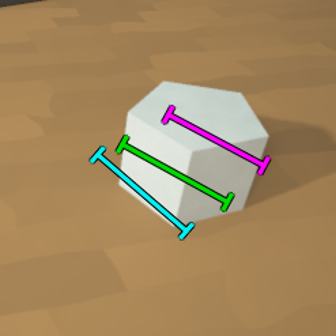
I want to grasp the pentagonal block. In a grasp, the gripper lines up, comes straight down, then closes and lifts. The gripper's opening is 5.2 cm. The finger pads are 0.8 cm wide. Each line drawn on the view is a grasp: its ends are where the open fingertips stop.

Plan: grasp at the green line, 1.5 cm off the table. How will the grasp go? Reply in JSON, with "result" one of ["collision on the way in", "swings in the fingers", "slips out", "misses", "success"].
{"result": "success"}
